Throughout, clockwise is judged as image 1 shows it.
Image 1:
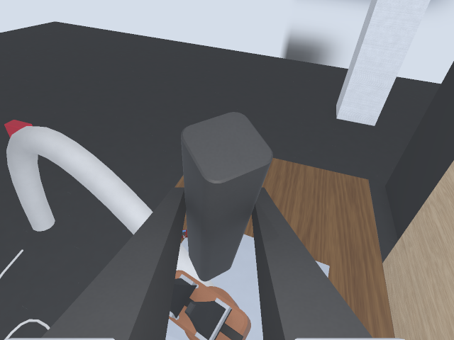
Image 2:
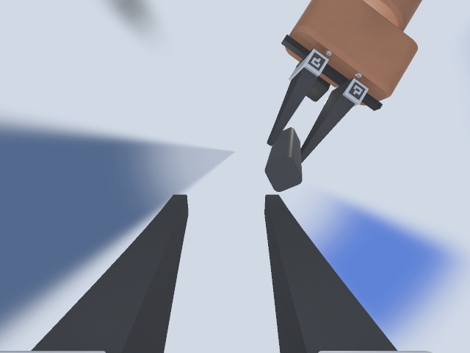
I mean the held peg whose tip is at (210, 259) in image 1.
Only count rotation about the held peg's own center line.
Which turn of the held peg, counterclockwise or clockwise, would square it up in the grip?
clockwise
